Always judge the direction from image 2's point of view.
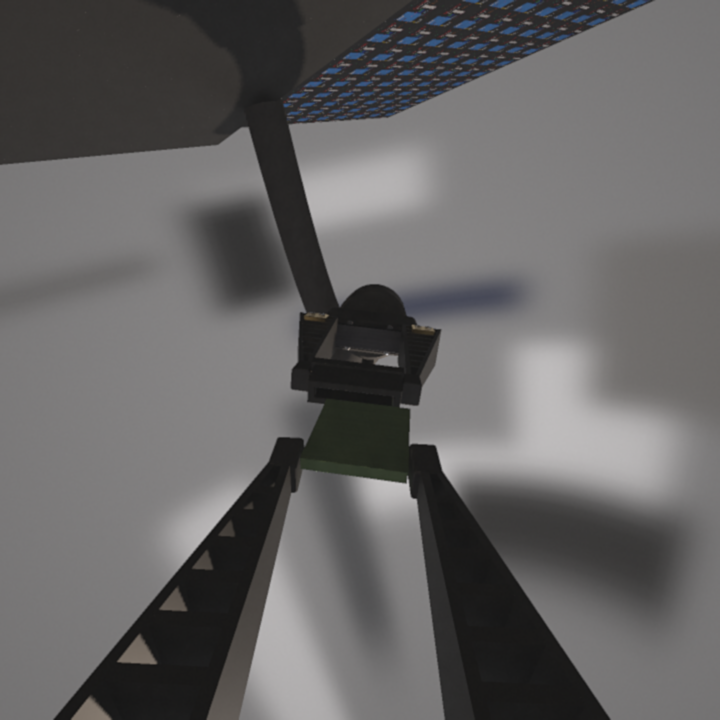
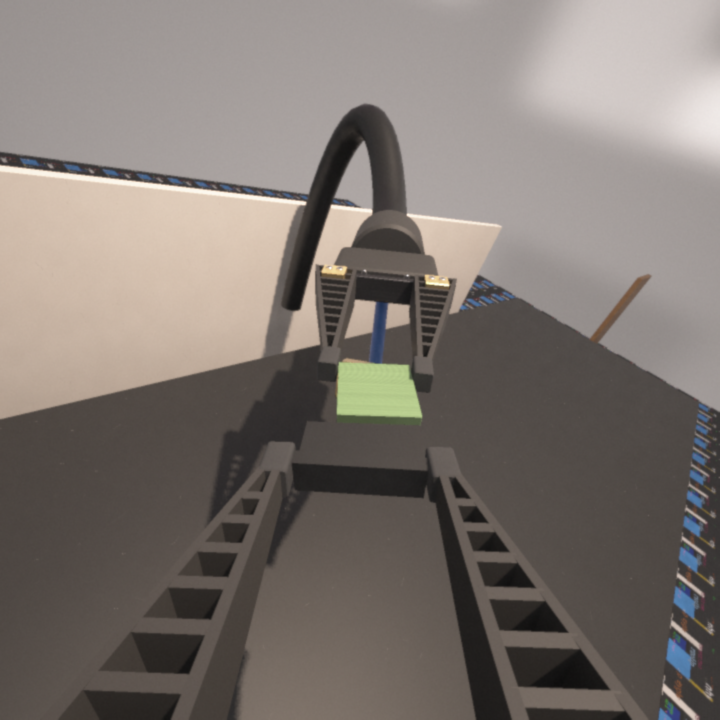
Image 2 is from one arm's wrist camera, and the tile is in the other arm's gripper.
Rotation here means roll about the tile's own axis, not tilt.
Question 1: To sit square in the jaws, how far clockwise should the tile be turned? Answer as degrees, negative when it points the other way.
0
